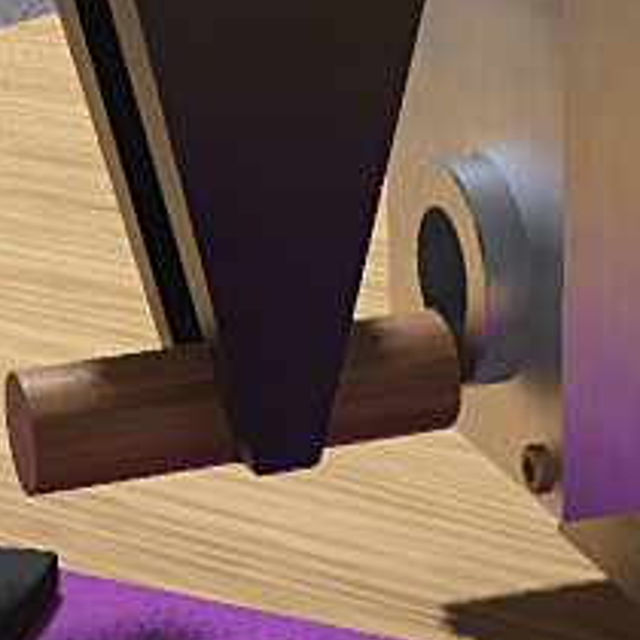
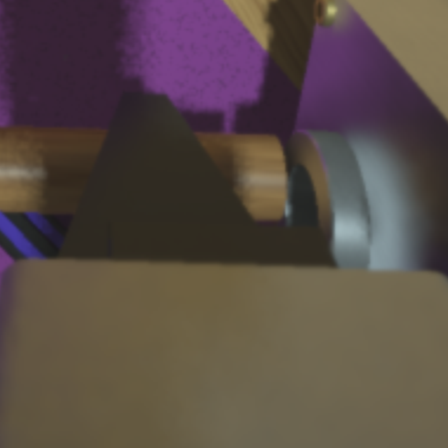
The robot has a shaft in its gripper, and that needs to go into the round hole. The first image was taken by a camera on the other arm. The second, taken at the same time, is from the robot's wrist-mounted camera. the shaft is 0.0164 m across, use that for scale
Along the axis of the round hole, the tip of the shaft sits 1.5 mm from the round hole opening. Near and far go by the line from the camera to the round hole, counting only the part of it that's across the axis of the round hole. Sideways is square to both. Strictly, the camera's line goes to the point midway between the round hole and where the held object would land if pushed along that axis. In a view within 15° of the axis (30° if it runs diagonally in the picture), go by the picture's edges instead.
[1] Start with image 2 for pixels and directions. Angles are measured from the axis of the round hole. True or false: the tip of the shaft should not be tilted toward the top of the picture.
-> True

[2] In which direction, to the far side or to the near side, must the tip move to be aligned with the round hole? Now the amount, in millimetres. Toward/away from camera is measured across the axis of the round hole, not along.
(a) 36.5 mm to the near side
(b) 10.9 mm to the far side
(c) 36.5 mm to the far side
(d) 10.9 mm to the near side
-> d

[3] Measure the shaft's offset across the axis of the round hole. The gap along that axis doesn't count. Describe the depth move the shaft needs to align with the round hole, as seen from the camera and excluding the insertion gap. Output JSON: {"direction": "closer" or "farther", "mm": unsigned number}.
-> {"direction": "closer", "mm": 10.9}

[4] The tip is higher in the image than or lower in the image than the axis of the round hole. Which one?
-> Higher

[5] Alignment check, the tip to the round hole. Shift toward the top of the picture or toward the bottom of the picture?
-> Down
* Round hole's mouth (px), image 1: (441, 273)
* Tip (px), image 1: (436, 369)
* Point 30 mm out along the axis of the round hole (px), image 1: (224, 302)
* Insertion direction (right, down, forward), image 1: [0.98, -0.13, 0.18]
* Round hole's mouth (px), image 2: (301, 215)
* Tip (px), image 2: (274, 177)
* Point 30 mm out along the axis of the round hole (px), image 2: (139, 205)
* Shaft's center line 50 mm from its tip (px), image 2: (28, 168)
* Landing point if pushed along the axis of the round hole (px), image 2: (281, 177)
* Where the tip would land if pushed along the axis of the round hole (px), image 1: (447, 367)

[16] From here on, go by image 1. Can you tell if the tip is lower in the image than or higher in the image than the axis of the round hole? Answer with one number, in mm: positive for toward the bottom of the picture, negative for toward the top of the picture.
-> 12.5

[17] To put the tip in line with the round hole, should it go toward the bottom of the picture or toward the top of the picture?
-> Up

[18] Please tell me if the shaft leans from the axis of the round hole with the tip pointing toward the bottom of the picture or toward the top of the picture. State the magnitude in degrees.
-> Up, 1 deg

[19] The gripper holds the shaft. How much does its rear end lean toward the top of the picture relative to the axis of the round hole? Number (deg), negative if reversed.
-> -1
